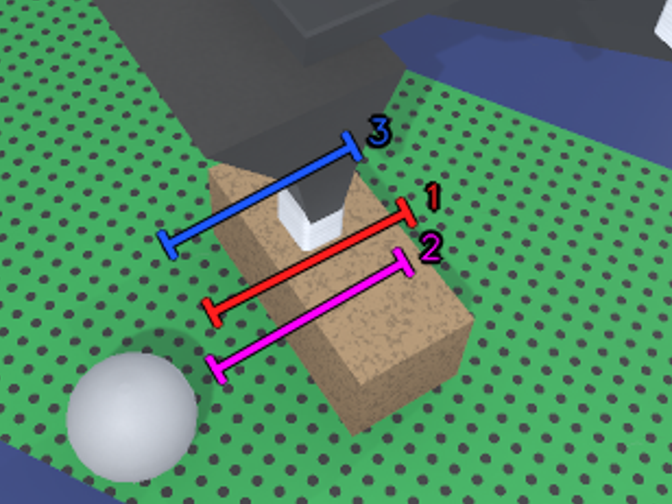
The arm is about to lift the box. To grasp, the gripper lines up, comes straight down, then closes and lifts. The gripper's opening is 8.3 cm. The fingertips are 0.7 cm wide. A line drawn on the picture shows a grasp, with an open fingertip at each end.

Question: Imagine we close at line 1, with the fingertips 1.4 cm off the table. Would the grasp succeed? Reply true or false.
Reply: true
